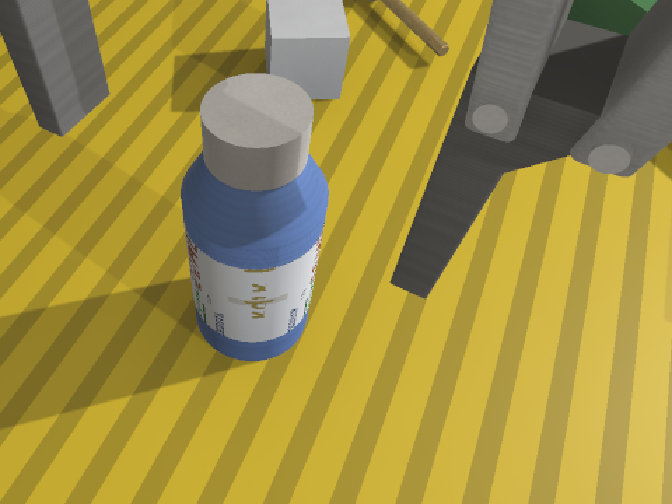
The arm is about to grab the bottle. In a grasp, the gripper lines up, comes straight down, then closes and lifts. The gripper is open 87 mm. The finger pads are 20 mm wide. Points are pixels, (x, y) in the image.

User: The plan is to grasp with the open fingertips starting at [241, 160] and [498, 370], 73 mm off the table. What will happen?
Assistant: A finger hits the bottle on the way in.
